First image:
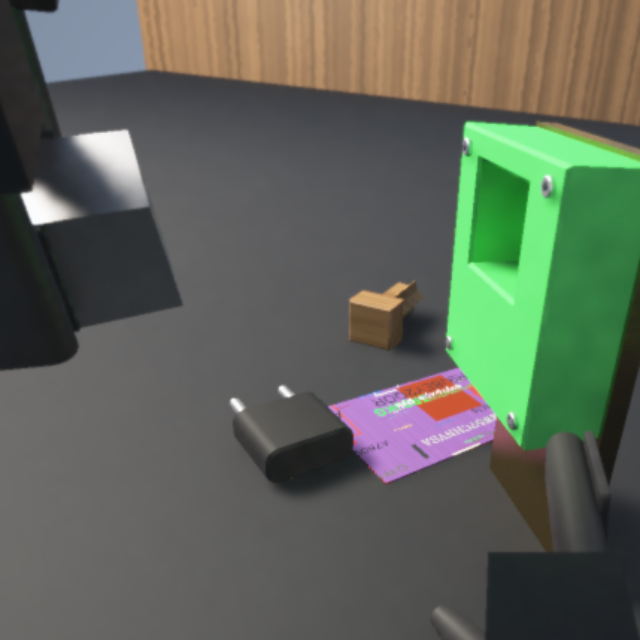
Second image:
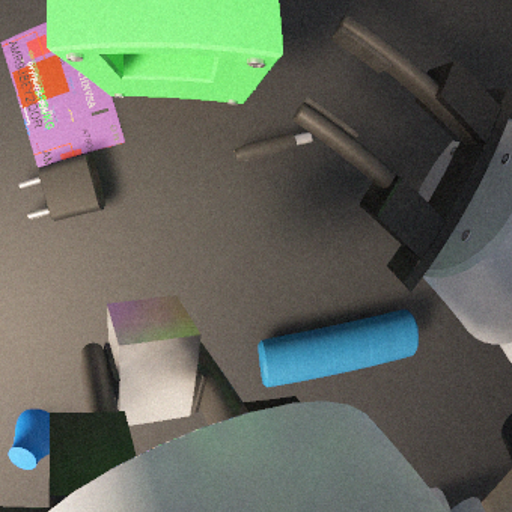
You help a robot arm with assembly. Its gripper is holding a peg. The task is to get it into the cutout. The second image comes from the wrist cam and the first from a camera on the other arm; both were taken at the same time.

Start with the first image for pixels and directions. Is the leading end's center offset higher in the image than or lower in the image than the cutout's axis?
higher
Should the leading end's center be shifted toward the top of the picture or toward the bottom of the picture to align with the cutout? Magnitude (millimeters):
2.0 mm down
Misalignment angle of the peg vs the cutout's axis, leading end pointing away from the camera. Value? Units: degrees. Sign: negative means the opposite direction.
2
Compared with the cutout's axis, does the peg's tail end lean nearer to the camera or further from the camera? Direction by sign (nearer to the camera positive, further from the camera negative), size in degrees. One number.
2
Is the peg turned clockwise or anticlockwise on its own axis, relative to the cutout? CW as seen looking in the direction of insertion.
clockwise
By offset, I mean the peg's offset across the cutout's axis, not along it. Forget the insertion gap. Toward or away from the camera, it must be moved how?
Away from the camera
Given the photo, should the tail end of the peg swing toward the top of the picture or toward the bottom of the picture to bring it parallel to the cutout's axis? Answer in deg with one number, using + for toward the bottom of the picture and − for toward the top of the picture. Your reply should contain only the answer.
-10
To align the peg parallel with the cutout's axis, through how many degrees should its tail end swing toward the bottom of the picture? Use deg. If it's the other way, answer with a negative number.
-10
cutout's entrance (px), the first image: (495, 228)
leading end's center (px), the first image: (156, 220)
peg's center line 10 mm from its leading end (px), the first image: (97, 229)
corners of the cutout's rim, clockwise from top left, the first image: (479, 159), (527, 184), (512, 300), (468, 262)
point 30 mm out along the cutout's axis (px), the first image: (375, 229)
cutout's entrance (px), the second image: (163, 68)
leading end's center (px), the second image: (150, 318)
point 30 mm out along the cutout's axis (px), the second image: (161, 171)
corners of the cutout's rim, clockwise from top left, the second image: (103, 55), (214, 57), (210, 82), (123, 78)
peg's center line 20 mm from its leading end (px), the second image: (149, 368)
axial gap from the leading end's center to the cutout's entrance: 73.6 mm
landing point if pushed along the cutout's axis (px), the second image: (164, 66)
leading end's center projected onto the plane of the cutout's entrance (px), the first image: (497, 219)
